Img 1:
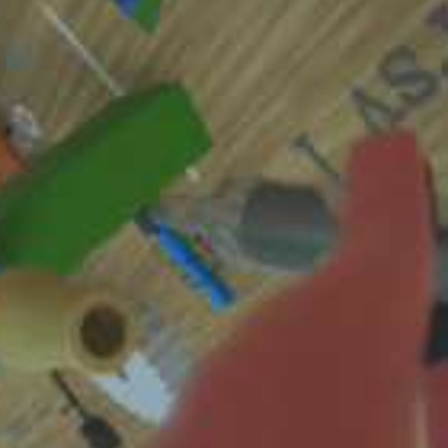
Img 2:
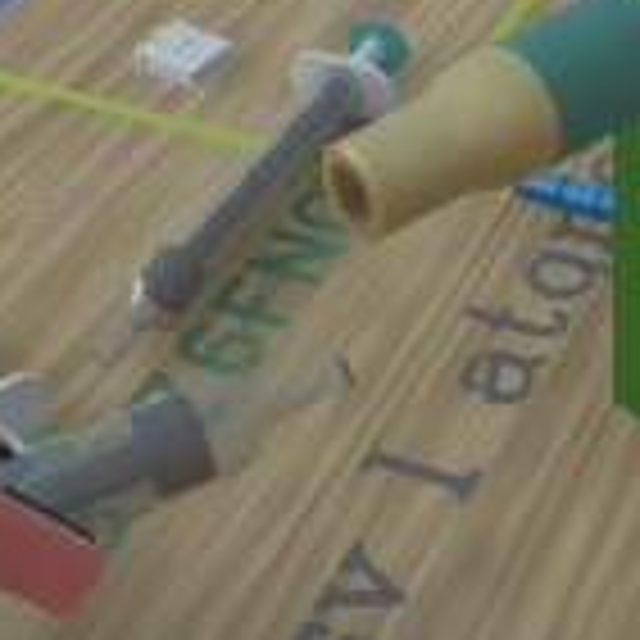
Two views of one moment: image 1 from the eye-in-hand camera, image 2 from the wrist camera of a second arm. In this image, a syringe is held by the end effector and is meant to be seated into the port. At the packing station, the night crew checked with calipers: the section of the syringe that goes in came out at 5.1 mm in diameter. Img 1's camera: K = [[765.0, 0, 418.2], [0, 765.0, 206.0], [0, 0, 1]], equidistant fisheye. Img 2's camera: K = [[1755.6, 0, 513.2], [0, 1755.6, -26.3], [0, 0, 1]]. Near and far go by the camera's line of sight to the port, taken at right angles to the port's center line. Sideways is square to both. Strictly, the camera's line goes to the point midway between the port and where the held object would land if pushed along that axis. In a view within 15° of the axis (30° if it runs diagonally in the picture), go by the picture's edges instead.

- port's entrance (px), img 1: (104, 331)
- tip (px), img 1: (159, 208)
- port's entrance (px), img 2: (350, 195)
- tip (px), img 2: (346, 368)
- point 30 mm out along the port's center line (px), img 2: (129, 311)
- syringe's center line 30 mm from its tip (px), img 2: (94, 480)
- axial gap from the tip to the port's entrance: 10.9 mm
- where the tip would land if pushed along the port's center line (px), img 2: (420, 324)
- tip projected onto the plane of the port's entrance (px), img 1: (115, 211)
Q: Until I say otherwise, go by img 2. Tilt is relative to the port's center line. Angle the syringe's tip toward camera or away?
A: away
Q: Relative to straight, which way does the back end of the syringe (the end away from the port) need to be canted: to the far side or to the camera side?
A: Camera side
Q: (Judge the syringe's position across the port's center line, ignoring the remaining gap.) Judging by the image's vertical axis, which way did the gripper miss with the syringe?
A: Down
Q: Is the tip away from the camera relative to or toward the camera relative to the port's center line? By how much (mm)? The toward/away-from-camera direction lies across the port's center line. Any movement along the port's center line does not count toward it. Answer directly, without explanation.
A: toward, 0.1 mm
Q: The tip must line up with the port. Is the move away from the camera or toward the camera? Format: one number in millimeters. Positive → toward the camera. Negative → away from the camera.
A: -0.1
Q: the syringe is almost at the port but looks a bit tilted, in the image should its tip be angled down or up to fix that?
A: its tip should be angled up.
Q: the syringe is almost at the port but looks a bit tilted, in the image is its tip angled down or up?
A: its tip is angled down.
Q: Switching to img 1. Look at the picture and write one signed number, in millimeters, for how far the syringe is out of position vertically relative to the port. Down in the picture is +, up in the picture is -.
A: -17.2 mm
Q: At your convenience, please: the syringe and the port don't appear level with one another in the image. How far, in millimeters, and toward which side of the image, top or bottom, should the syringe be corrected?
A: Toward the bottom, 17.2 mm
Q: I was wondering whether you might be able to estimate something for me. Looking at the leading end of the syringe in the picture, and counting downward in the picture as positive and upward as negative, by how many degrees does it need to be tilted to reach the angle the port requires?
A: +7°
